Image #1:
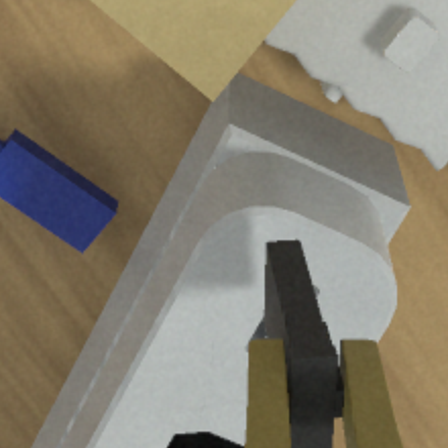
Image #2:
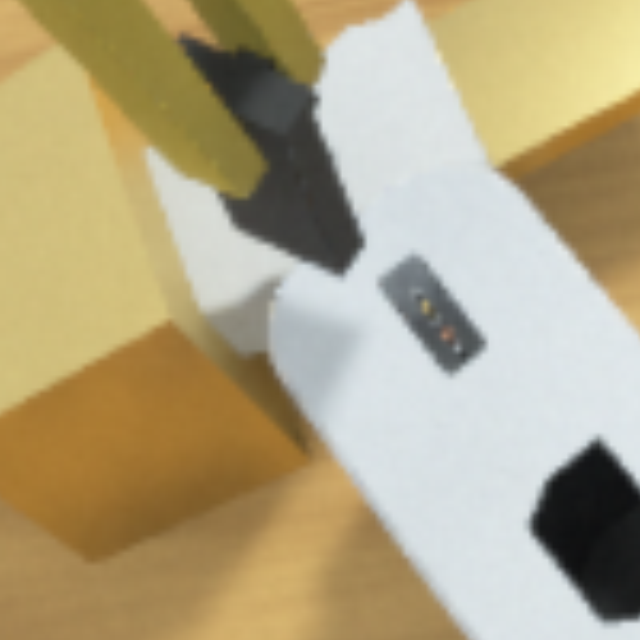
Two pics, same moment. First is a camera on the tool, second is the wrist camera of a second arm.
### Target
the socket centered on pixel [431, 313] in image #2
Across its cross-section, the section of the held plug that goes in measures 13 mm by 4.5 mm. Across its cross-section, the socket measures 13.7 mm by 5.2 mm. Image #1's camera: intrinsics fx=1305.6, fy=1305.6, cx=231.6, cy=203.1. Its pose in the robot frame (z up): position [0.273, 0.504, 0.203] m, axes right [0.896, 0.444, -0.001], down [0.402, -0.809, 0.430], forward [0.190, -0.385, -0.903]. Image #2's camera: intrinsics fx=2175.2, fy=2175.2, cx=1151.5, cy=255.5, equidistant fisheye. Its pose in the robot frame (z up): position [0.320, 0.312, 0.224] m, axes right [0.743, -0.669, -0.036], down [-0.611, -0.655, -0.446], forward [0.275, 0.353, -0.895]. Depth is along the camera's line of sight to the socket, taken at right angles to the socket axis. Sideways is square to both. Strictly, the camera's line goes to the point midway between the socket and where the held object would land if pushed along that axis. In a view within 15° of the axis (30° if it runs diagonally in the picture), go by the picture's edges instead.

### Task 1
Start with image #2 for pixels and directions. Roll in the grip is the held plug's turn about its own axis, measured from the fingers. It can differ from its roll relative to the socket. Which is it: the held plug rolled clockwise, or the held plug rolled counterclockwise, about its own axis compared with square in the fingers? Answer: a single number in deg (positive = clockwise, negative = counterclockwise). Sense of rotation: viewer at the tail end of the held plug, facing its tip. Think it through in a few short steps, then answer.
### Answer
Across its tip, its midline runs from (287, 255) to (312, 217)
Square in the fingers, that would run from (287, 255) to (312, 217)
So it's rolled about 0°
=> 0
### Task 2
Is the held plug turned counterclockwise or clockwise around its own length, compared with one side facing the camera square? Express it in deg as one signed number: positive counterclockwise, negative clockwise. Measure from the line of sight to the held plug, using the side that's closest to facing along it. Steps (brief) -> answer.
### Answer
Across its tip, its midline runs from (287, 255) to (312, 217)
Square to the camera, that would run from (278, 246) to (321, 226)
So it's rolled about 36° counterclockwise
=> 36
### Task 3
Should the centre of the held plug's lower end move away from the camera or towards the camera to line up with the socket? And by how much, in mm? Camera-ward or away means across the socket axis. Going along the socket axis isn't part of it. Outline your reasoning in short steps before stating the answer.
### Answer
Image #2: tip at (300, 236), socket at (431, 313)
Image #1: tip at (281, 281), socket at (282, 320)
Let g be the gap along the axis, d the offset away from image #2's camera, and s the offset to the right in image #2
s ≈ -5.3 mm
In image #2 it looks 13.3 mm out along the axis: 0.53 g + 0.85 d + 0.02 s = 13.3
In image #1 it looks -5.0 mm out along the axis: 0.51 g - 0.75 d + 0.42 s = -5.0
Solving: g = 9.3 mm, d = 10.0 mm
=> towards, 10.0 mm
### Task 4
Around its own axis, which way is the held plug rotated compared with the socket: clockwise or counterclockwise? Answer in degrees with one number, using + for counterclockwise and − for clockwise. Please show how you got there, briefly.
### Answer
Across its tip, its midline runs from (287, 255) to (312, 217)
Matched to the socket, that would run from (280, 249) to (319, 223)
So it's rolled about 26° counterclockwise
=> 26
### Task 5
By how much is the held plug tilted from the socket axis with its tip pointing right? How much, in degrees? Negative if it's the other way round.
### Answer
-8
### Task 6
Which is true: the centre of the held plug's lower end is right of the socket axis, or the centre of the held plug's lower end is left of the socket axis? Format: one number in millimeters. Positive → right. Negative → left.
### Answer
-5.3
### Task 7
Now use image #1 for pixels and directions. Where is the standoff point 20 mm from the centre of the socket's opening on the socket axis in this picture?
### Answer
(287, 401)
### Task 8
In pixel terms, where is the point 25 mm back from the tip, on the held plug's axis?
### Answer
(312, 406)
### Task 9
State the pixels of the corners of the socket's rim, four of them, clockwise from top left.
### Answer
(288, 274), (321, 289), (276, 364), (243, 350)
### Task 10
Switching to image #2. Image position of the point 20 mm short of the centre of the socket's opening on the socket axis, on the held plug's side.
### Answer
(358, 216)
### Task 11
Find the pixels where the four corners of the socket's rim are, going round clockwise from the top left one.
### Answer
(374, 282), (416, 249), (491, 345), (447, 379)
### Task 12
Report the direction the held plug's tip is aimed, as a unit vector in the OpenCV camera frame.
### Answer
[-0.10, 0.50, 0.86]
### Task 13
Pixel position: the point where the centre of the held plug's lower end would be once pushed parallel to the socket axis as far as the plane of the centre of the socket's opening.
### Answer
(335, 280)
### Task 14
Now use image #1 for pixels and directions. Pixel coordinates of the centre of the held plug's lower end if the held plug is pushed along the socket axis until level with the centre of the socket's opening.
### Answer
(279, 248)
